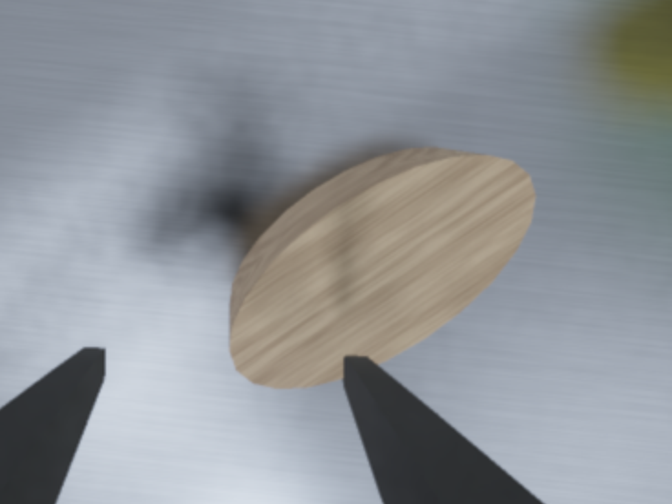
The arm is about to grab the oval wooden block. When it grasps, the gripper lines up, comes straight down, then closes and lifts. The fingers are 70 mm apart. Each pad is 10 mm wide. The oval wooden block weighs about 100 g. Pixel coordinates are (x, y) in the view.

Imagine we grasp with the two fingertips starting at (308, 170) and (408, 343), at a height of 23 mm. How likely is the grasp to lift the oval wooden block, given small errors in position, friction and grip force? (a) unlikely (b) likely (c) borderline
b
